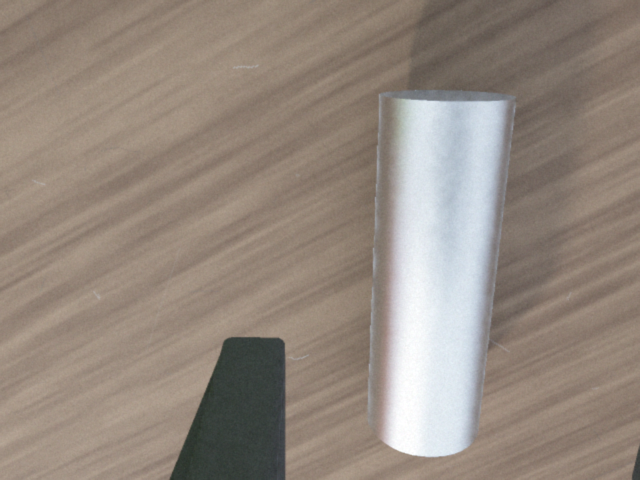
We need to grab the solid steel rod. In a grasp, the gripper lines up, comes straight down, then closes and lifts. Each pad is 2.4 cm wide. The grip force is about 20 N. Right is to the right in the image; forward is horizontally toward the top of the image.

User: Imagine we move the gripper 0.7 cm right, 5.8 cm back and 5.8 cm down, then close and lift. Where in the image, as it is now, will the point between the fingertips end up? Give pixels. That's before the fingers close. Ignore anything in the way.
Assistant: (421, 461)

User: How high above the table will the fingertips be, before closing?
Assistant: 2.0 cm

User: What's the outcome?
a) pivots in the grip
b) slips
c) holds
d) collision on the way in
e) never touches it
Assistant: b

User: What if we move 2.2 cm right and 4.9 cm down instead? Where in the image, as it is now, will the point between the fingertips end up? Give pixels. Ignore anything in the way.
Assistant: (501, 286)

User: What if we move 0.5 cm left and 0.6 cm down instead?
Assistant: (428, 391)

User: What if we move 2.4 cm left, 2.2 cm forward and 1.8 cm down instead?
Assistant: (310, 242)
